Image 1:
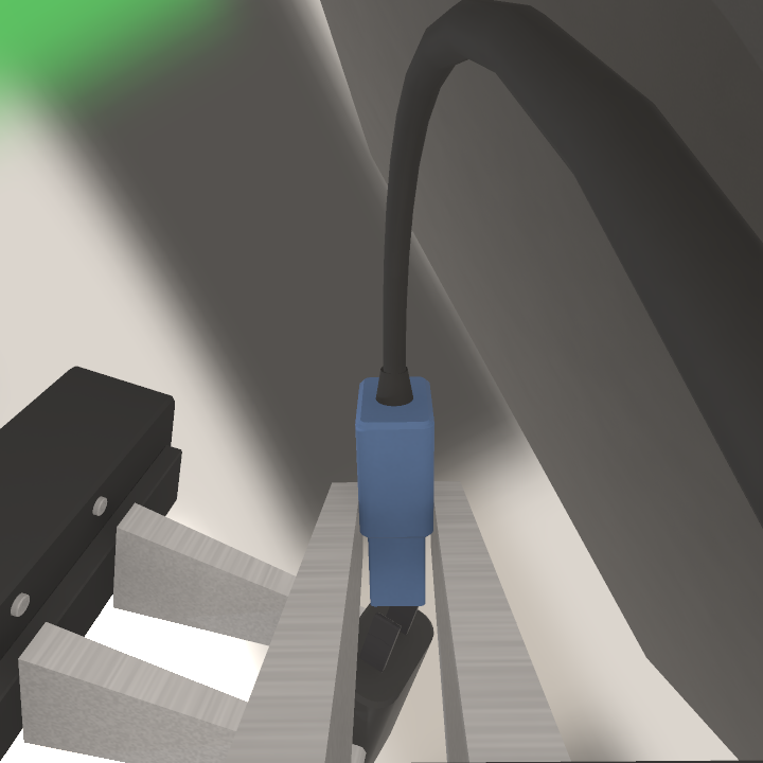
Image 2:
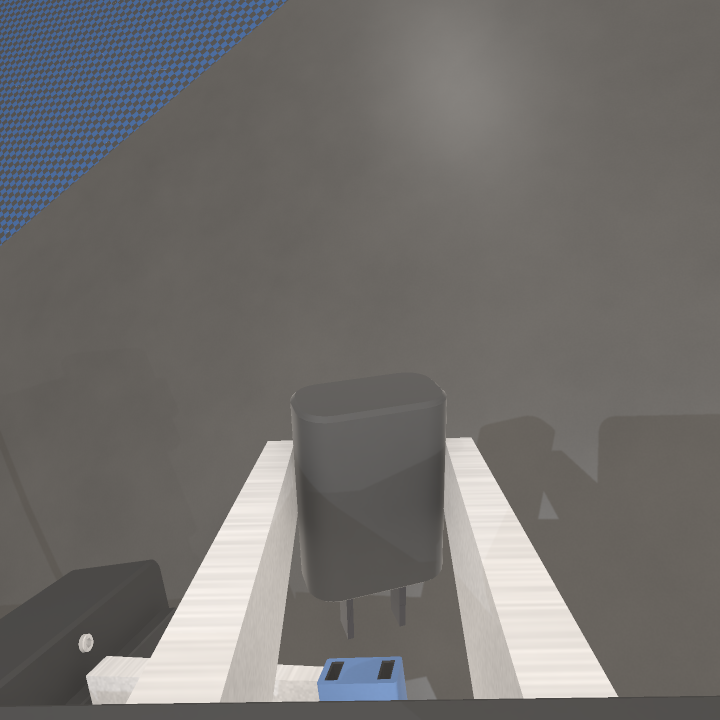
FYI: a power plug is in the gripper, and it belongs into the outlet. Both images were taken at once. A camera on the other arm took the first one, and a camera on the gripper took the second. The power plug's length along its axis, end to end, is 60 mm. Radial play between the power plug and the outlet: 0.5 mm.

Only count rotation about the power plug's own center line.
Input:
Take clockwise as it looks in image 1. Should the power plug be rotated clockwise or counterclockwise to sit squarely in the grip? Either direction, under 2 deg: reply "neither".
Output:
counterclockwise
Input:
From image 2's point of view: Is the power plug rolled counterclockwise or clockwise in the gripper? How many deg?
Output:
counterclockwise, 18 deg
